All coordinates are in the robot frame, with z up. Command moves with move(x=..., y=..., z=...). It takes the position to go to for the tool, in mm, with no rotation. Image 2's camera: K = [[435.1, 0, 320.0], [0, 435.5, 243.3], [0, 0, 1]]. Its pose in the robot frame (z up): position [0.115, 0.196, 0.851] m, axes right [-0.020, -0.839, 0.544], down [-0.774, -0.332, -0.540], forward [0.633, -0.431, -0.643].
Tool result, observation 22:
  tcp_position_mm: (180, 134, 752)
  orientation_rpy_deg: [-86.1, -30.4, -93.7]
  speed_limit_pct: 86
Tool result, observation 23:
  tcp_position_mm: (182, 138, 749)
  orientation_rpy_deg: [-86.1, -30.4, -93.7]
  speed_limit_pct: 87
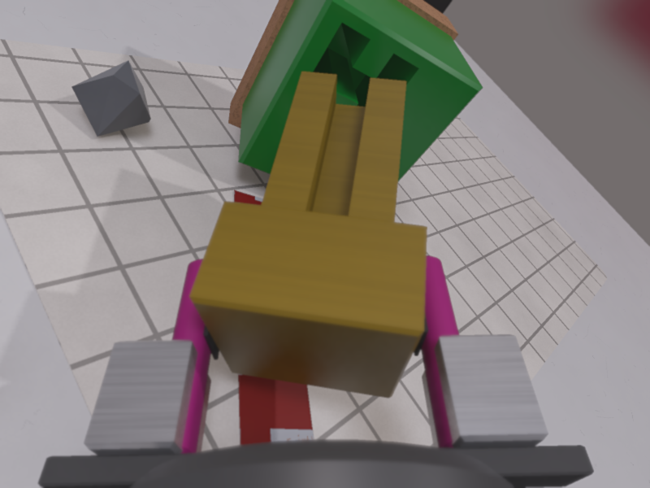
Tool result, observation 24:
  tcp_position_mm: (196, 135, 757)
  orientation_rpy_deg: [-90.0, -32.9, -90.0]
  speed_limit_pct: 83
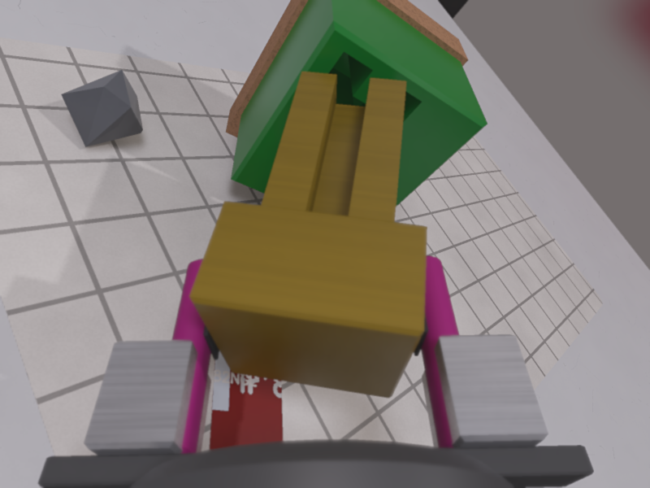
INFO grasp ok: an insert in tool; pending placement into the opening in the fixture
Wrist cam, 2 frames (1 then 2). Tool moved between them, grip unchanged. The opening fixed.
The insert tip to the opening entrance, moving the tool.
move(x=202, y=132, z=756)
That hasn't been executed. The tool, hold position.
move(x=196, y=135, z=757)
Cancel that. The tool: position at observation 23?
(182, 138, 749)
